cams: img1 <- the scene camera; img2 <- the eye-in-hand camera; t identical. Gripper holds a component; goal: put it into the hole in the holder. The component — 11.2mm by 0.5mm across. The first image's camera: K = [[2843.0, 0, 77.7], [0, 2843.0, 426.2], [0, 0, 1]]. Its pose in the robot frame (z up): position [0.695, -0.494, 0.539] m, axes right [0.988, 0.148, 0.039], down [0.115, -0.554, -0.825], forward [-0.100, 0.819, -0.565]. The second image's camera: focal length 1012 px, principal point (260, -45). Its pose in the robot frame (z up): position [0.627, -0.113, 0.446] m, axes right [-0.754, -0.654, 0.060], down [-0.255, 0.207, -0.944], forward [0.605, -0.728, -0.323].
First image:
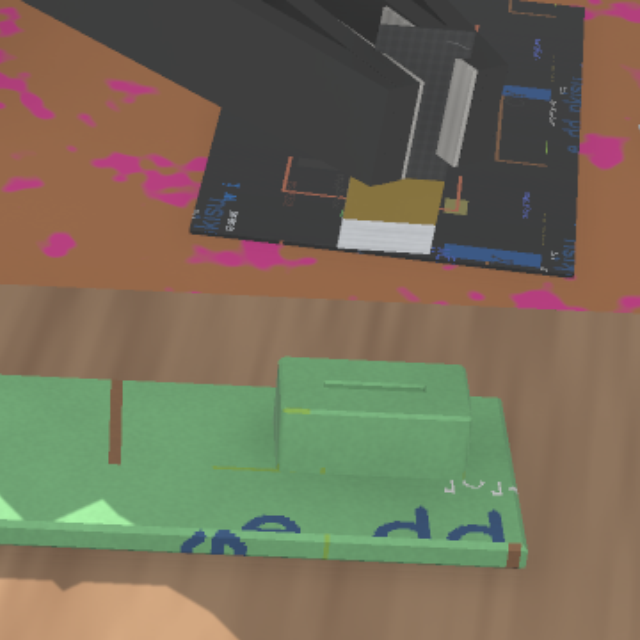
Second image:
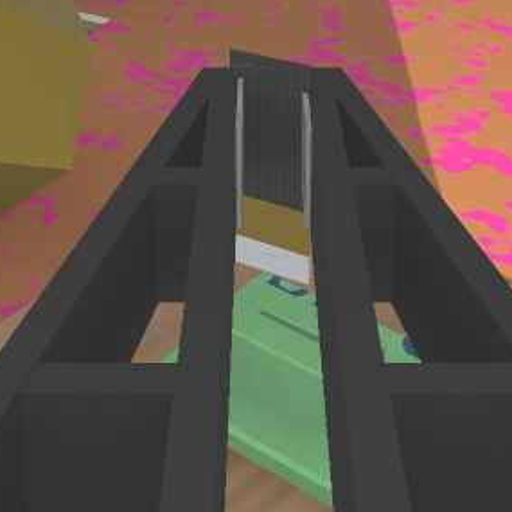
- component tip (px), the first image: (383, 250)
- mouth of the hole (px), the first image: (375, 386)
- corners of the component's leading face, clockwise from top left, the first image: (337, 245), (428, 252), (429, 254), (337, 247)
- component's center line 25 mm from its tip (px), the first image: (420, 63)
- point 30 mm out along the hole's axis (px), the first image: (400, 166)
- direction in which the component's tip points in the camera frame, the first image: [-0.11, 0.82, 0.56]
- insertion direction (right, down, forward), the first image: [-0.04, 0.82, 0.56]
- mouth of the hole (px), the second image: (296, 327)
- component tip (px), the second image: (269, 270)
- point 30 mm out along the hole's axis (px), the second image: (313, 136)
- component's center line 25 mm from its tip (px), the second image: (270, 91)
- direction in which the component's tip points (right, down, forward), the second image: [0.00, 0.96, 0.29]
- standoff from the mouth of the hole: 14.0 mm
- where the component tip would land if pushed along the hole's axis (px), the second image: (263, 360)
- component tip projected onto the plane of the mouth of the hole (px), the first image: (371, 348)
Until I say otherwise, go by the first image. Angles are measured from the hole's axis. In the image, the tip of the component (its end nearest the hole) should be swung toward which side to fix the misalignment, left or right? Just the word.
right
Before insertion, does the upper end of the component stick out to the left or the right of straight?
right
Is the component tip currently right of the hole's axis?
no
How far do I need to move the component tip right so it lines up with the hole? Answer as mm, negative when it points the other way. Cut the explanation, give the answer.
0.9
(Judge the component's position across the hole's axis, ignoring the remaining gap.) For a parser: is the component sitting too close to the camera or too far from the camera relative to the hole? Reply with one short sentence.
It is too far from the camera.
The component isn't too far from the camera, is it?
Yes, it is.
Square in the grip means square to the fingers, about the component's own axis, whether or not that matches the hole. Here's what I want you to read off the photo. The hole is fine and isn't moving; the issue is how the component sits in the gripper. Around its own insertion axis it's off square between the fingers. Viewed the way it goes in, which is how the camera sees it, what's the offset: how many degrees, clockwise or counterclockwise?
29 degrees clockwise
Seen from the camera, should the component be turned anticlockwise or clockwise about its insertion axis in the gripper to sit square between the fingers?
Anticlockwise
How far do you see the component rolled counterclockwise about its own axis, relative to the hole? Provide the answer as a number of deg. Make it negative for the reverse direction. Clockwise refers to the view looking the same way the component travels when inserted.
4
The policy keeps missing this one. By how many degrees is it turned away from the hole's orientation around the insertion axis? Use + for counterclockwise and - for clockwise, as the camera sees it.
4°
